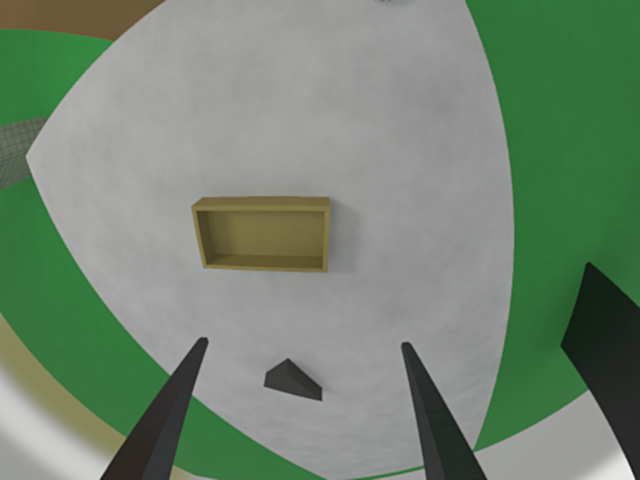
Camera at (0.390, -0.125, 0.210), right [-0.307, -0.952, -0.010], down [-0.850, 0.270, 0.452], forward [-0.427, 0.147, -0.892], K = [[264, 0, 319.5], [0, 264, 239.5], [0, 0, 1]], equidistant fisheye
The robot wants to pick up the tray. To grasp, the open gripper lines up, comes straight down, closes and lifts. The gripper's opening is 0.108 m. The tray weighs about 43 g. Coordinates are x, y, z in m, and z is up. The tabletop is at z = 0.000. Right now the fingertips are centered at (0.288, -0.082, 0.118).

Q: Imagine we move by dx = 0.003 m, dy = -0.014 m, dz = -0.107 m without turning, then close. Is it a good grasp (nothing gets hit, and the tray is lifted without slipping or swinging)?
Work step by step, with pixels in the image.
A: Open fingertips: (263, 242) and (387, 243)
Their height above the table: 0.011 m
Way in: clear.
The fingers overlap it by 0.013 m from their tips.
Width at the pads: 0.003 m
Once gripped, the pads press on it head-on.
Weight: about 43 g
Center of mass: (262, 232), 0.055 m horizontally from the middle of where it's gripped
The pads can hold that.
Answer: Yes.

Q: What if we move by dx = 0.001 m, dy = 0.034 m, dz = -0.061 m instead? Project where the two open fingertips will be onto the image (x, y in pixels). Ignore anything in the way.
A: (199, 287) and (337, 292)

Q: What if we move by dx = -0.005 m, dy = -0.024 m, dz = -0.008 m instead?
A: (250, 330) and (438, 328)

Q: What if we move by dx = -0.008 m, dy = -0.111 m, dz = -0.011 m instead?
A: (406, 295) and (547, 284)

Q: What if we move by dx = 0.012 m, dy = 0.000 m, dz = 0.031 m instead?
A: (176, 369) and (412, 379)

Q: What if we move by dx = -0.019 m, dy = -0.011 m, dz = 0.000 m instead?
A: (239, 358) and (421, 358)

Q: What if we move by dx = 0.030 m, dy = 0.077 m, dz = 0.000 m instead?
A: (104, 315) and (248, 337)

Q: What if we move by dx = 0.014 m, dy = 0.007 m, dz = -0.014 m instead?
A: (195, 307) and (381, 313)

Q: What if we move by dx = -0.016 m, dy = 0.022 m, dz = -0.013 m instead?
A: (201, 344) and (365, 352)
